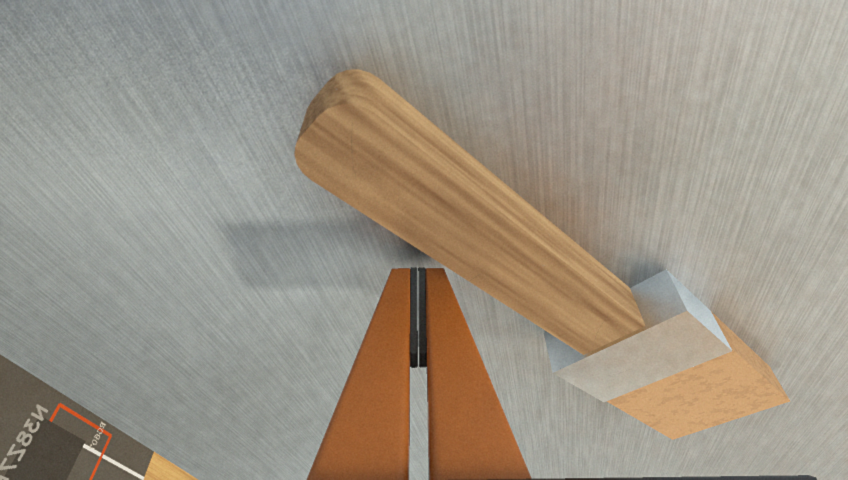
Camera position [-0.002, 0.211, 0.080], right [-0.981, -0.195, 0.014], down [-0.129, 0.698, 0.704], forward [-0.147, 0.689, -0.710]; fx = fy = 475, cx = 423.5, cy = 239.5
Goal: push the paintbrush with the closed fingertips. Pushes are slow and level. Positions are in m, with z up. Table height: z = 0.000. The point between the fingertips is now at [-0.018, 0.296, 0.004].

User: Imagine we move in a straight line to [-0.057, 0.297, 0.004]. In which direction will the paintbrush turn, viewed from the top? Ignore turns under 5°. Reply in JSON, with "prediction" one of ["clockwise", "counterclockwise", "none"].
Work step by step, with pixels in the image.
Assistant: The push goes from [417, 275] to [567, 296].
In the image, it goes mostly right.
The center of mass is at [610, 325]. Projected to the push's height, it's at [608, 318].
The push's line passes above the center of mass.
Pushing right, above the center of mass, turns it clockwise.
Answer: {"prediction": "clockwise"}
